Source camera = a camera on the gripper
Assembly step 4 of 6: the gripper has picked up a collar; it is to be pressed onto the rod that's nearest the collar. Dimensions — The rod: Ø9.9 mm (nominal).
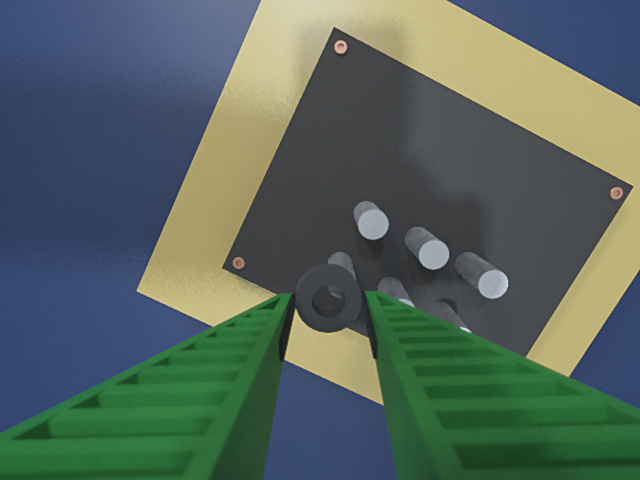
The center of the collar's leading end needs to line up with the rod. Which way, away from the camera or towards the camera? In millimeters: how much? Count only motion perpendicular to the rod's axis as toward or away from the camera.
Towards, 1 mm

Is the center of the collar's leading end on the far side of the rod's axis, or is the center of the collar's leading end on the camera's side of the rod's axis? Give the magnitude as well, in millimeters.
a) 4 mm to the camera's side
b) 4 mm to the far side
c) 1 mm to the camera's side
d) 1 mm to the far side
d

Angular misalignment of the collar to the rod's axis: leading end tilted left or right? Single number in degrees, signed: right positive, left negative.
-3

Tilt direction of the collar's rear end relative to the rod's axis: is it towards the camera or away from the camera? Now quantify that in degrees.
0 degrees

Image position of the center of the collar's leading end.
x=327, y=294

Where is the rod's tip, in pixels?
x=342, y=284

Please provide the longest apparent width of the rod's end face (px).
29 px

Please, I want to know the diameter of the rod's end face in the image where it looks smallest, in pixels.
28 px

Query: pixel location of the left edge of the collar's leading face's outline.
x=295, y=295

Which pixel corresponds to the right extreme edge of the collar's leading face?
x=359, y=292

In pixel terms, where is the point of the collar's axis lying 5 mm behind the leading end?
x=328, y=299

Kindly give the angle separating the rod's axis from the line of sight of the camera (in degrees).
17 degrees

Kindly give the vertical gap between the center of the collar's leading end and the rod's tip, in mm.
6 mm

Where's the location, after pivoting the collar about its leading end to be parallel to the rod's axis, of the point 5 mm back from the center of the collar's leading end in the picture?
x=327, y=299

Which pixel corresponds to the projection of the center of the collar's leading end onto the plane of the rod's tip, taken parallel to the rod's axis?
x=327, y=288

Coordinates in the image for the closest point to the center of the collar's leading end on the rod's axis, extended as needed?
x=342, y=289
